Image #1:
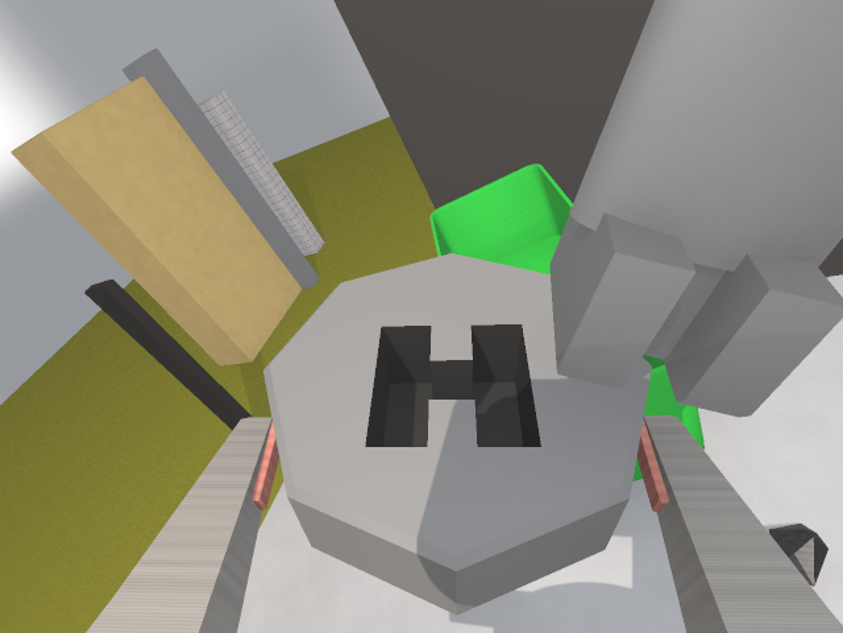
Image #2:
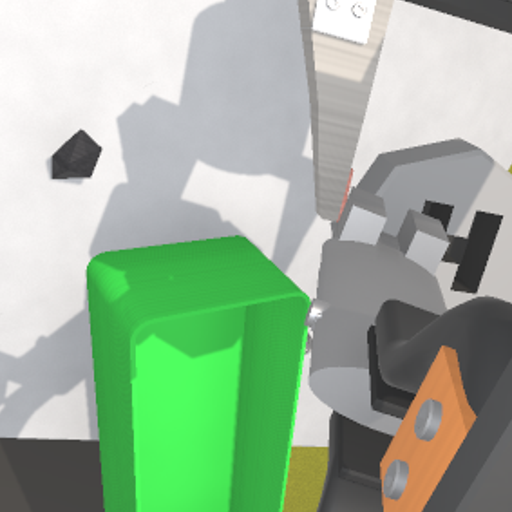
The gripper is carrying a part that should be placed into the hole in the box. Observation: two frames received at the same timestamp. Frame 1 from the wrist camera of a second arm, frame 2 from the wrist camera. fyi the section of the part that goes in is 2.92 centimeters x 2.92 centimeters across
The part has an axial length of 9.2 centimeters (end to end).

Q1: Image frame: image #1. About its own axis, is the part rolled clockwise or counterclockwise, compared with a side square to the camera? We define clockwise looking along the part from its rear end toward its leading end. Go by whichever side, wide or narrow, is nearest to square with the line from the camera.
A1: Counterclockwise

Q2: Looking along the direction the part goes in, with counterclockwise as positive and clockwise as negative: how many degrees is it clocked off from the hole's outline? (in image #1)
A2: -7.4°

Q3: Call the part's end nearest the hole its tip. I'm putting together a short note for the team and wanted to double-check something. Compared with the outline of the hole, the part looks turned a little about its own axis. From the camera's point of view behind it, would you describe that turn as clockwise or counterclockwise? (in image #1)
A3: Clockwise

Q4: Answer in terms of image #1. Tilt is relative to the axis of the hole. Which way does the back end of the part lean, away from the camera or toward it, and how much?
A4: Away from the camera, 6.1 degrees.

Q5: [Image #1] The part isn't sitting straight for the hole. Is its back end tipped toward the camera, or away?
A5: Away

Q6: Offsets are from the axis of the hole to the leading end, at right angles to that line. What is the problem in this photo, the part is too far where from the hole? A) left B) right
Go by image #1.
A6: B

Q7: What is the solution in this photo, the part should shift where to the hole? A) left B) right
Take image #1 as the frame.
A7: A

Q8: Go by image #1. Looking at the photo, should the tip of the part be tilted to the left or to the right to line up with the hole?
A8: To the right.

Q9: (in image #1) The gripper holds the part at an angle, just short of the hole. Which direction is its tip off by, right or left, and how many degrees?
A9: Left, 11.5 degrees
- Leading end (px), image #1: (633, 336)
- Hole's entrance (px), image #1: (451, 379)
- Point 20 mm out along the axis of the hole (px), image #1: (450, 299)
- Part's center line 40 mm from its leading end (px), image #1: (780, 91)
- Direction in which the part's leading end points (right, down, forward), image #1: [-0.17, 0.74, 0.65]
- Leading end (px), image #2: (378, 244)
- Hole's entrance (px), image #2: (452, 249)
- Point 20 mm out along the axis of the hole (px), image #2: (474, 270)
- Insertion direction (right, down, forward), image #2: [-0.24, -0.45, 0.86]
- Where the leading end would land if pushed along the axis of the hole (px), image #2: (369, 232)
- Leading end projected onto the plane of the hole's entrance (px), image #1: (618, 380)

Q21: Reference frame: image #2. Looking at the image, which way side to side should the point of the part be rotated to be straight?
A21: Left
